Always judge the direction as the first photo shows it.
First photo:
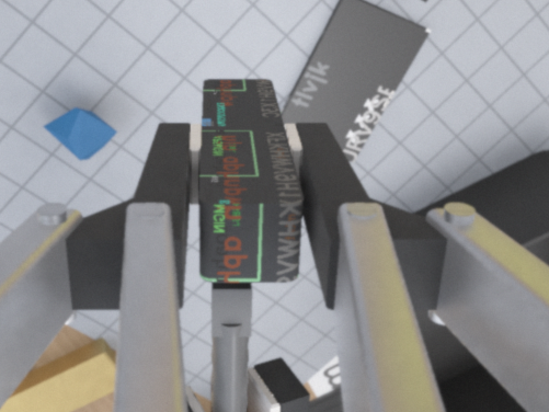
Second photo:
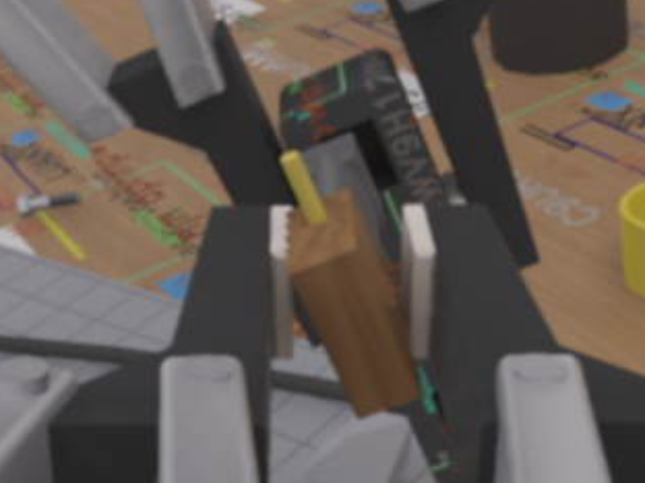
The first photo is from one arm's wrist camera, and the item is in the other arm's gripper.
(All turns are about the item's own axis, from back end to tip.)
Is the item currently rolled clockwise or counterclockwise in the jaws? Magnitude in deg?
22.9° clockwise
